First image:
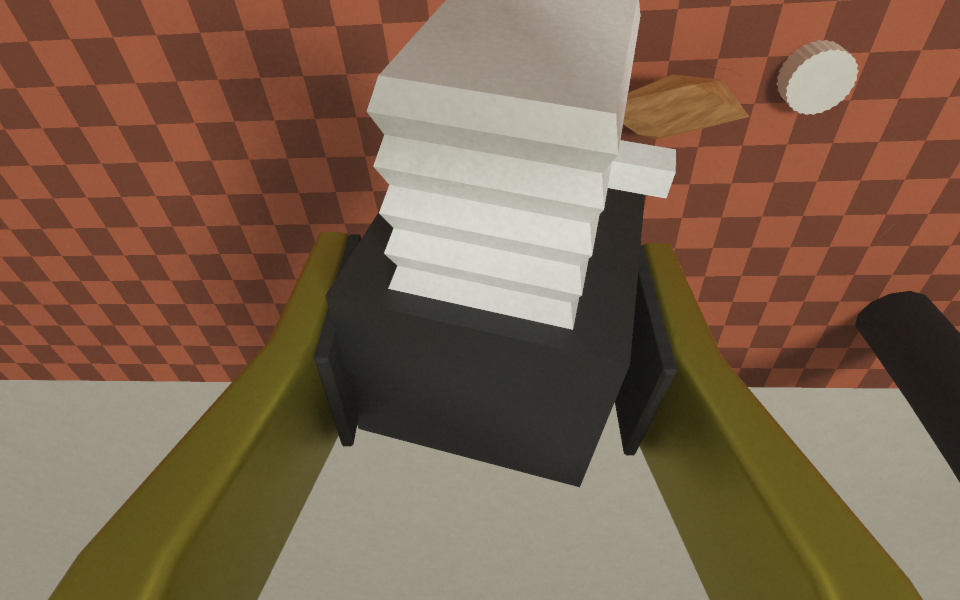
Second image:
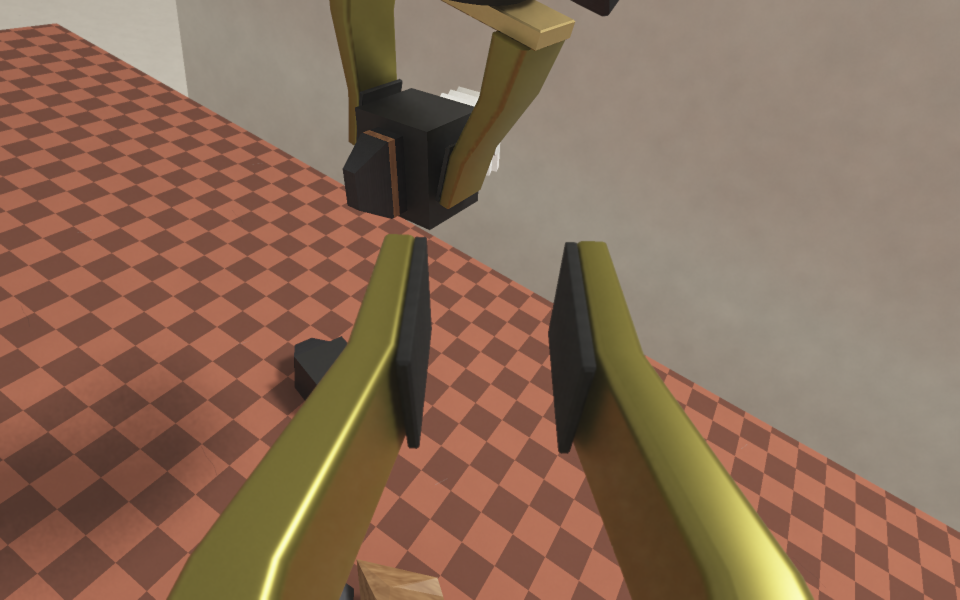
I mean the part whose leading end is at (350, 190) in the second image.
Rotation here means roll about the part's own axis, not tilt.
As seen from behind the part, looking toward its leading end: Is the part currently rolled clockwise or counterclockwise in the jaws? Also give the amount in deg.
Clockwise, 14 deg

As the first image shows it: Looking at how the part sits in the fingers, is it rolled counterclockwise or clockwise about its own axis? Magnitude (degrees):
Clockwise, 14 deg

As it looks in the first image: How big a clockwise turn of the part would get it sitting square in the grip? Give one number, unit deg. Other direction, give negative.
-14

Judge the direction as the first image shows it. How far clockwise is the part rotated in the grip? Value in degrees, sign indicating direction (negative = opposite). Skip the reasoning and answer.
14
